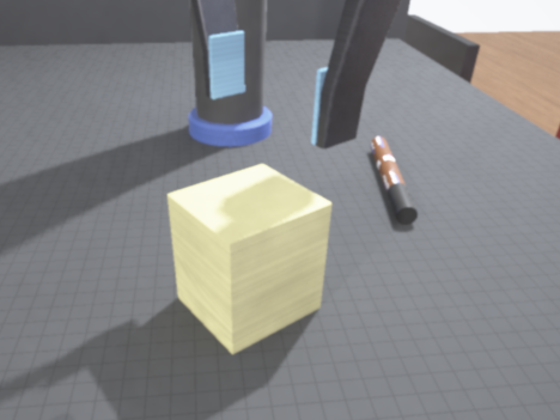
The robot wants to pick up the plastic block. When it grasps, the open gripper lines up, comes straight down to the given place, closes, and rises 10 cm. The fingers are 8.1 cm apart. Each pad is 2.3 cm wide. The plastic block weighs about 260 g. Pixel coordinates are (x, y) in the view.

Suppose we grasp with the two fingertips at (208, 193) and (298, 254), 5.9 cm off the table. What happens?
It's held firmly, and lifts cleanly.
